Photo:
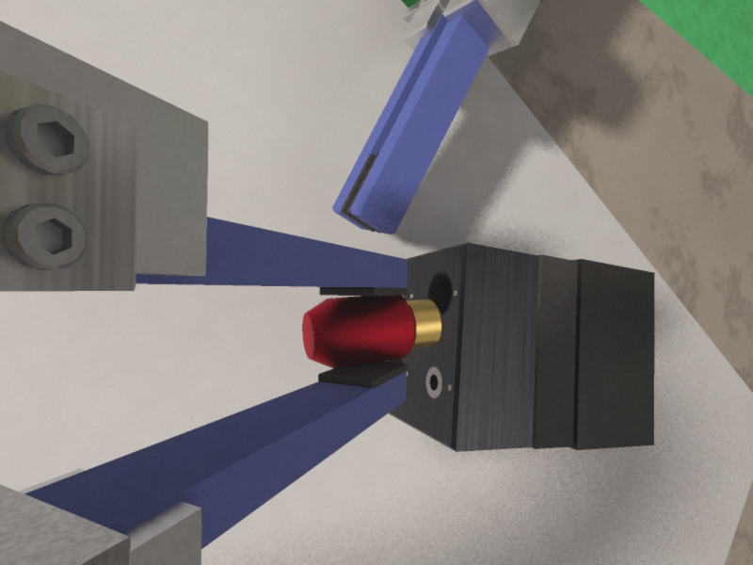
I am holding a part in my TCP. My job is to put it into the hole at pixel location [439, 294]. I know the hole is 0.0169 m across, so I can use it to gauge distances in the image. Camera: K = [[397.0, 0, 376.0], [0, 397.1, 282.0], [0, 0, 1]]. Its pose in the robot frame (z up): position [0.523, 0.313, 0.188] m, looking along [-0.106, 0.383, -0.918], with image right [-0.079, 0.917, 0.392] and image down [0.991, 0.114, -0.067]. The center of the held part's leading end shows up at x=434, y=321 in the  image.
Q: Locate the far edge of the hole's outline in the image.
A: x=428, y=293
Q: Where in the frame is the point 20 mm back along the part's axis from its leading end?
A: x=381, y=327
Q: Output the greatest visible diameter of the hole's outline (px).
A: 43
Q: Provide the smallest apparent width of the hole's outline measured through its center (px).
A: 23
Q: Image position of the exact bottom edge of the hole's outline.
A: x=437, y=316
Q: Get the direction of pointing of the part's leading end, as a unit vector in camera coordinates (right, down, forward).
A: [0.91, -0.06, 0.40]
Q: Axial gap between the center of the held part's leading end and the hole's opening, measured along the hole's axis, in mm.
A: 10 mm
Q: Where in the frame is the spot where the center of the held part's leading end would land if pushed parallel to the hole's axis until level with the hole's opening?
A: x=458, y=323
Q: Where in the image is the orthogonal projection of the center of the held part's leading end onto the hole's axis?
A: x=417, y=291
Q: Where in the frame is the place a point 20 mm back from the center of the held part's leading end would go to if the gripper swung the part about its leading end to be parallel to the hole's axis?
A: x=381, y=316
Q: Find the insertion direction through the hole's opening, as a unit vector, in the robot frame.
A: [0.00, 1.00, 0.00]
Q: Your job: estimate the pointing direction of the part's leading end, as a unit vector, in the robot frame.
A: [-0.17, 0.99, -0.01]
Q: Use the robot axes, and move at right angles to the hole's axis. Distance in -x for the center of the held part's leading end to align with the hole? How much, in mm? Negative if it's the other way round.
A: 11
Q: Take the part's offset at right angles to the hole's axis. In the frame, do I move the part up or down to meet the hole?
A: up
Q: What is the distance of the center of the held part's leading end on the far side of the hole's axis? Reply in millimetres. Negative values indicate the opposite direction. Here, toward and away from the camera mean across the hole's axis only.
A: -14
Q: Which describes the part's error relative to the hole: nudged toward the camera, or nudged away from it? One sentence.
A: It's nudged toward the camera.
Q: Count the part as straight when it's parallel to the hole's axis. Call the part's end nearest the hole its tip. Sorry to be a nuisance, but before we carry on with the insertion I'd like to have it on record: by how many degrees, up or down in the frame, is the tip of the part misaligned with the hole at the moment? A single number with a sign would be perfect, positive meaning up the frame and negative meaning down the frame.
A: +10°
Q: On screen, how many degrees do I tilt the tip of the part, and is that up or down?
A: 10°, down
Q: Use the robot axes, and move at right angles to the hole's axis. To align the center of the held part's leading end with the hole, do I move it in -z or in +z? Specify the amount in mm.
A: 14 mm -z
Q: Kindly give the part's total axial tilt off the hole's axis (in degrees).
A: 10
